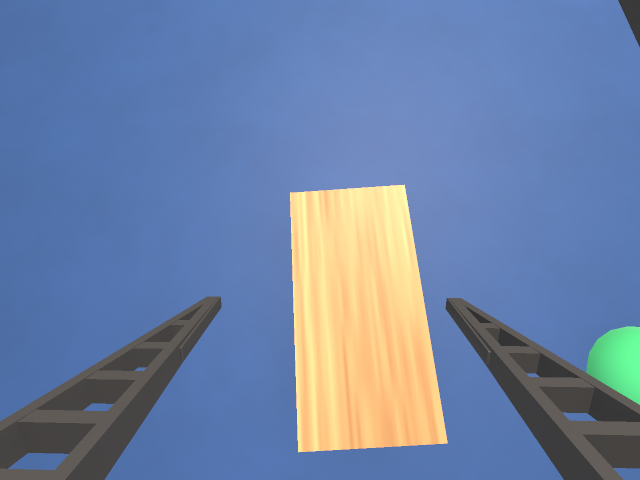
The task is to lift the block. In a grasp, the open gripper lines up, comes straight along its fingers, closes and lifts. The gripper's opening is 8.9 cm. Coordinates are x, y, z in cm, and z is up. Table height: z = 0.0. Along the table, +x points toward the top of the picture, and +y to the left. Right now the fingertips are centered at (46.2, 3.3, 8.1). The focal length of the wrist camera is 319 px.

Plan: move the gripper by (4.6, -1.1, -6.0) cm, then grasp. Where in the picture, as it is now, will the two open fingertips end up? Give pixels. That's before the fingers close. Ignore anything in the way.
(278, 242) and (421, 241)

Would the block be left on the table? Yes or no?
No

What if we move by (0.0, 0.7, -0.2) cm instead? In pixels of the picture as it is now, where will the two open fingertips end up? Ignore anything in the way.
(206, 302) and (427, 304)

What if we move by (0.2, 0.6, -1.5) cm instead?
(219, 301) and (419, 303)

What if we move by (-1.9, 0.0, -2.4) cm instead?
(234, 352) and (433, 355)

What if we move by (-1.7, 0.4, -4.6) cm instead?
(239, 347) and (411, 349)

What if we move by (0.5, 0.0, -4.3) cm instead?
(247, 303) and (416, 305)

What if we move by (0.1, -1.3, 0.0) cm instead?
(252, 298) and (478, 299)

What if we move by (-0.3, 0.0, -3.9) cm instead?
(245, 318) and (420, 319)
